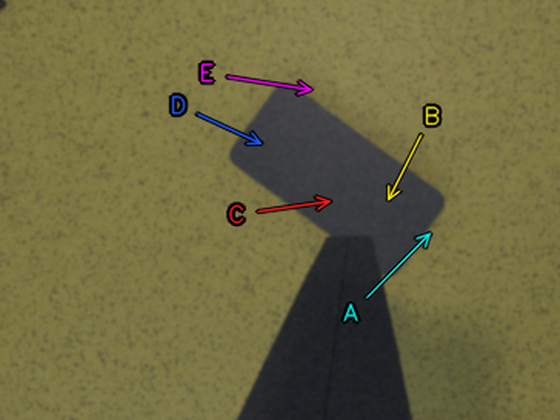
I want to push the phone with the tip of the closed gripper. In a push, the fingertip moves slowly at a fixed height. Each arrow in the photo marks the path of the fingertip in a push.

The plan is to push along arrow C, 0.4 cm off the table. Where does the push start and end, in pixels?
From [257, 211] to [329, 201]

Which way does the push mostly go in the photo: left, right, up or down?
right

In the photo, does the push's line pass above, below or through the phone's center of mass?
Below it

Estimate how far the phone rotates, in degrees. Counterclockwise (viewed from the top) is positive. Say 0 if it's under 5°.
11
